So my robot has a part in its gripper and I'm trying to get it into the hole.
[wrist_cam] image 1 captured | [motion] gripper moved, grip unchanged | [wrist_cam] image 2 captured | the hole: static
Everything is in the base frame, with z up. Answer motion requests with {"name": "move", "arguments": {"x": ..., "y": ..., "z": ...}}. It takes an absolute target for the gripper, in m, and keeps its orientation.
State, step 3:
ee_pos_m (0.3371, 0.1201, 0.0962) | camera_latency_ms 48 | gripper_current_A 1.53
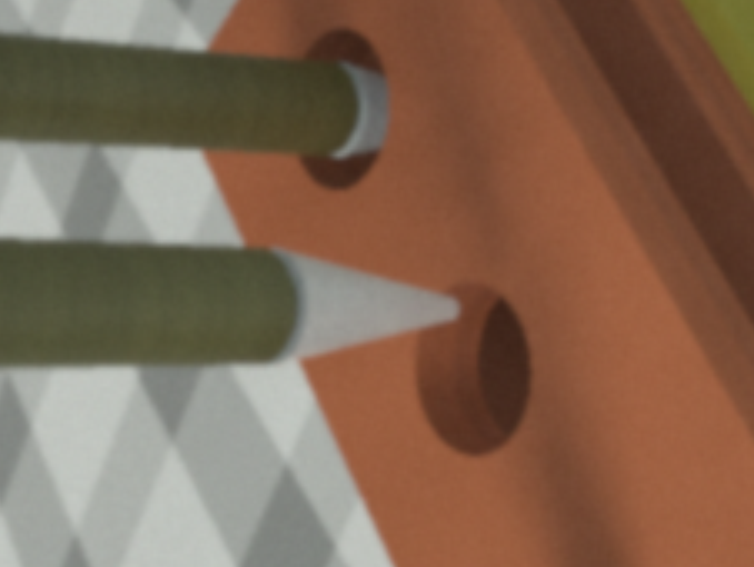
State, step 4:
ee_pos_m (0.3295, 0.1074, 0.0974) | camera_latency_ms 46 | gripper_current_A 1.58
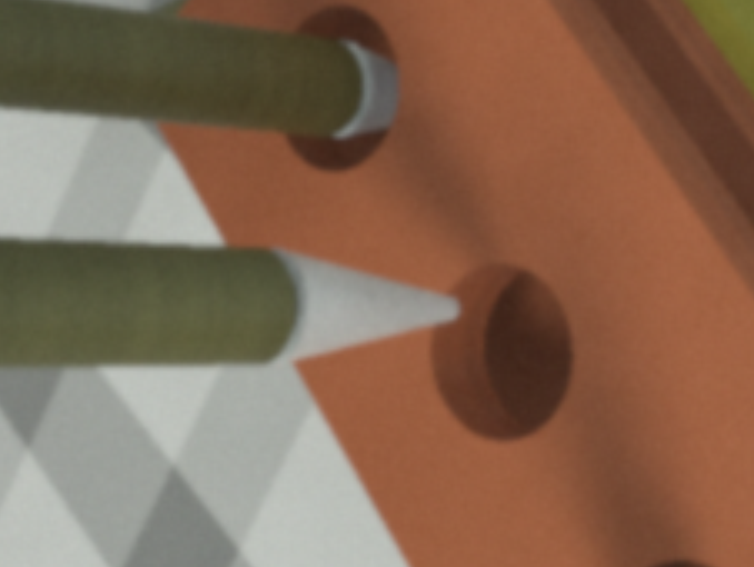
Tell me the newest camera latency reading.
46 ms

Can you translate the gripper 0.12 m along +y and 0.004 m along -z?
{"name": "move", "arguments": {"x": 0.3295, "y": 0.2274, "z": 0.0934}}

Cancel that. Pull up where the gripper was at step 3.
(0.3371, 0.1201, 0.0962)
